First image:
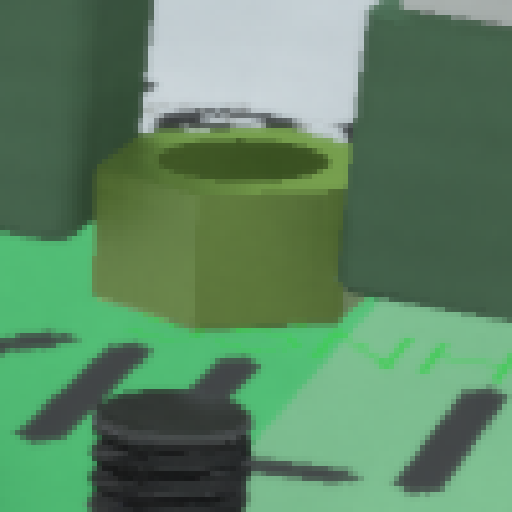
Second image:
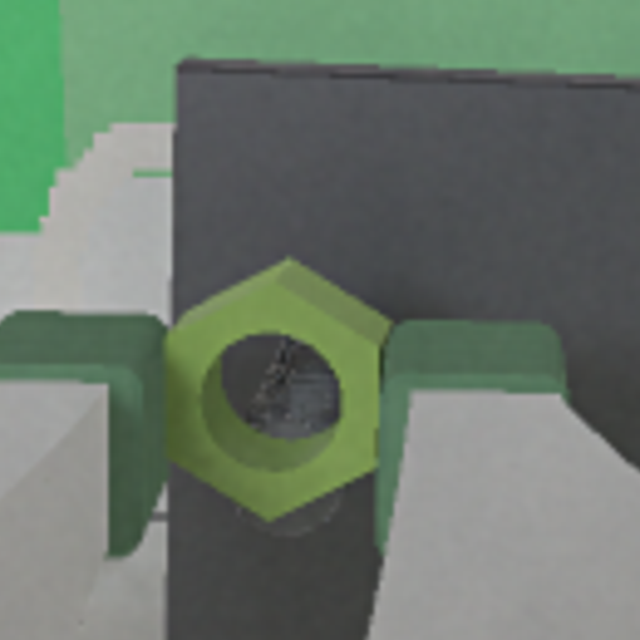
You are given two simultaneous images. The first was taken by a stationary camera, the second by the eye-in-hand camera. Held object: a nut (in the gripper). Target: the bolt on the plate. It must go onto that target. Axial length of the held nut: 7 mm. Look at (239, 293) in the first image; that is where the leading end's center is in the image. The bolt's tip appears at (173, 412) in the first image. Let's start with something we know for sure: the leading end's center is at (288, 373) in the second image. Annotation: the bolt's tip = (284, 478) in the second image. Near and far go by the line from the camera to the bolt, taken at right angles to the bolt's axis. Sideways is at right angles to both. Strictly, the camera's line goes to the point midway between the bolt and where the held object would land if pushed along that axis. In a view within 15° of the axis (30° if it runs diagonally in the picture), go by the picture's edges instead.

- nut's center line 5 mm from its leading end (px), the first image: (242, 195)
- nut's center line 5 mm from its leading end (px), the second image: (276, 394)
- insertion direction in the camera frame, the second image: [0.01, -0.16, 0.99]
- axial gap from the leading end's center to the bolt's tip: 4 mm
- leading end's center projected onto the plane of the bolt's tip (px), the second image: (295, 357)
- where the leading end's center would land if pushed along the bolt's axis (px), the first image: (234, 369)

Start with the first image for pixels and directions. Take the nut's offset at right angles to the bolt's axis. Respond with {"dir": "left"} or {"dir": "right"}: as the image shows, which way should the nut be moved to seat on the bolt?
{"dir": "left"}

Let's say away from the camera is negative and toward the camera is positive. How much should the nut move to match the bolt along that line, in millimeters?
+8 mm

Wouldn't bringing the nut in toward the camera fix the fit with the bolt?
Yes

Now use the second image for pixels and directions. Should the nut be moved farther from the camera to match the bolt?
Yes

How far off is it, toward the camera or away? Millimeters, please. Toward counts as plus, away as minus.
+8 mm

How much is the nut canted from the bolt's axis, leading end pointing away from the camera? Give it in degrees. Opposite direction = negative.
-1
